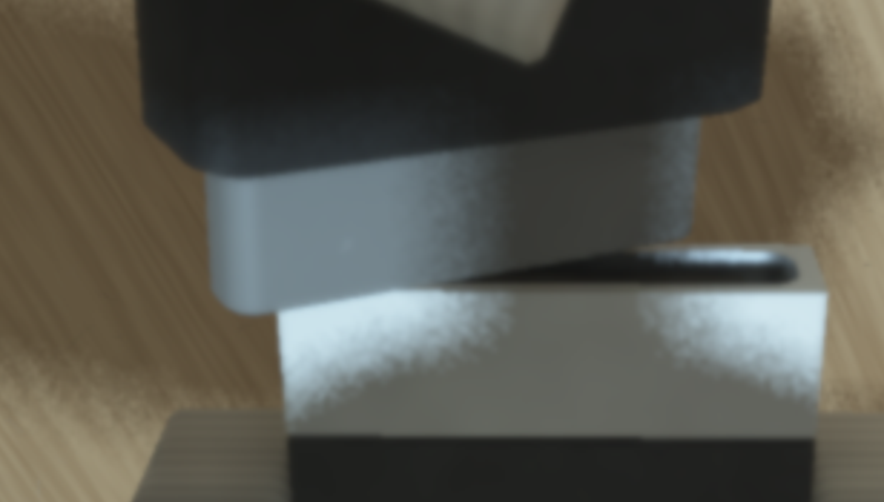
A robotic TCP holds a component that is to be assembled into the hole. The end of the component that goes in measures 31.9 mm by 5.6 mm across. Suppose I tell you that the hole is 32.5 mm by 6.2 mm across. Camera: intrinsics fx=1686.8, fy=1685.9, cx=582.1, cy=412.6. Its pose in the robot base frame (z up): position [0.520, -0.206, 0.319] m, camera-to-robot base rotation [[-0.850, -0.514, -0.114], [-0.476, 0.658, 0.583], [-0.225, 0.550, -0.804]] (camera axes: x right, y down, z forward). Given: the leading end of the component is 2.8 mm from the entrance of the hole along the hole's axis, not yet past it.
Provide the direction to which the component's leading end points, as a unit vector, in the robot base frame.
[-0.46, 0.88, 0.12]

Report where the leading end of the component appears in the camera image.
(465, 260)

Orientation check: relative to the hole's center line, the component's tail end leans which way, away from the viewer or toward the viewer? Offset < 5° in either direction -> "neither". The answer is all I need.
neither

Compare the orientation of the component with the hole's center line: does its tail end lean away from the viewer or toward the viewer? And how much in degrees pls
Toward, 2°

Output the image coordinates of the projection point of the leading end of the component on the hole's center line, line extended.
(552, 226)

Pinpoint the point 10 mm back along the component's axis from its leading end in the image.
(468, 104)

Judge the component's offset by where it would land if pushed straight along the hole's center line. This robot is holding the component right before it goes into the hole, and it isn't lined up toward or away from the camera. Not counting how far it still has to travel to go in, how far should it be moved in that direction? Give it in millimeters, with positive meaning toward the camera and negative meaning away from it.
-6 mm

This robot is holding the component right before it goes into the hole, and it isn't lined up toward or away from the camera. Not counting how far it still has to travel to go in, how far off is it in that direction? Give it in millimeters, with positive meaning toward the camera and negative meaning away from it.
+6 mm

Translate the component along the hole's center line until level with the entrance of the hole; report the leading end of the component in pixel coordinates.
(466, 302)

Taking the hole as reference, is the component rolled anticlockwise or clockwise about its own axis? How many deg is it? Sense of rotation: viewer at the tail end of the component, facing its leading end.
Anticlockwise, 30°

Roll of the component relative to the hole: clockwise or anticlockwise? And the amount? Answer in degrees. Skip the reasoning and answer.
Anticlockwise, 30°

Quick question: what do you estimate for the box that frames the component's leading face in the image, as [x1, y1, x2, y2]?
[215, 213, 683, 316]

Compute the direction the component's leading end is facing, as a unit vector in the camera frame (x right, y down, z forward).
[-0.05, 0.88, 0.46]

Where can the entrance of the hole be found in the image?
(552, 266)

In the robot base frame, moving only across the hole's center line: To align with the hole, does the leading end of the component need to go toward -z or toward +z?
-z

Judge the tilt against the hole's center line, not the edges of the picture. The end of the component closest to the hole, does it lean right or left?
It leans left.

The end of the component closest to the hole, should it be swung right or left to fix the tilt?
It should be swung right.

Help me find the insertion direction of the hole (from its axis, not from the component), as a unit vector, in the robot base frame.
[-0.50, 0.85, 0.15]

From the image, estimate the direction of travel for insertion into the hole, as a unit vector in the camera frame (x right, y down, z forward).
[-0.01, 0.90, 0.44]

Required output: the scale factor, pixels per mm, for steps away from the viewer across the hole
5.4

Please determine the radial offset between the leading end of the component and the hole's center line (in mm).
8 mm
